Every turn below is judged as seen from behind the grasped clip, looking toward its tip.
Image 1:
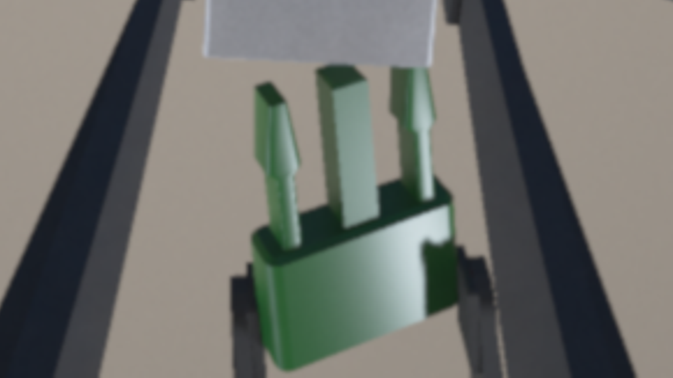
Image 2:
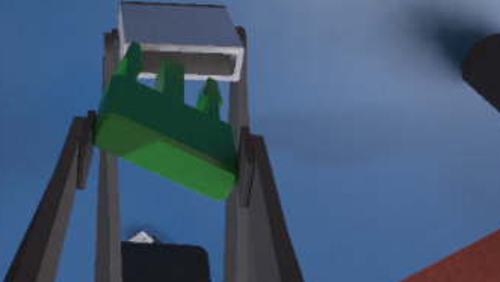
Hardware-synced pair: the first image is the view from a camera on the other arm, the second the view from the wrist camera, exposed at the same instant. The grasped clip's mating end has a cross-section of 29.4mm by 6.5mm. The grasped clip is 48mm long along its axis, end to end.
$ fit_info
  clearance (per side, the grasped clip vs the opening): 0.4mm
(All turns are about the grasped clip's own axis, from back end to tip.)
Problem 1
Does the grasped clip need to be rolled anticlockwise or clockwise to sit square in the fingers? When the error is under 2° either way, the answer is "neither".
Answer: anticlockwise
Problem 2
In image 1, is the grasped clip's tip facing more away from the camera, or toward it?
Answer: toward
